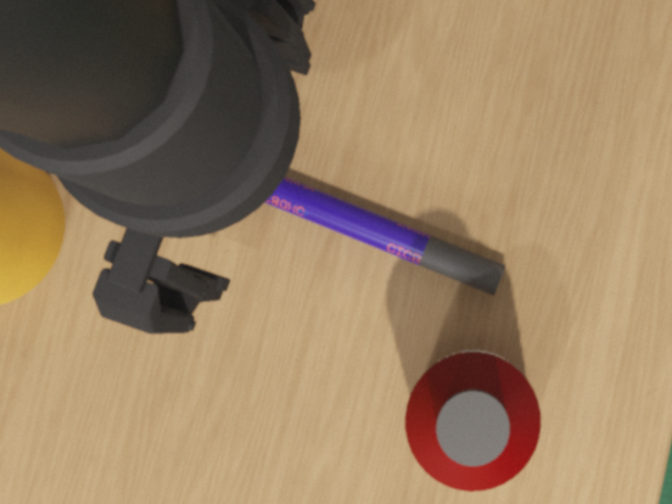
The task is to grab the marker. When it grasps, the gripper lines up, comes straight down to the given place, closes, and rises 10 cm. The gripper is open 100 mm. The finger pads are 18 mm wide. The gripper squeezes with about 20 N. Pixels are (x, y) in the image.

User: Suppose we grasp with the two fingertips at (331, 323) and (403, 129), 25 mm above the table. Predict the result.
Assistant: The fingers miss it, and close on air.
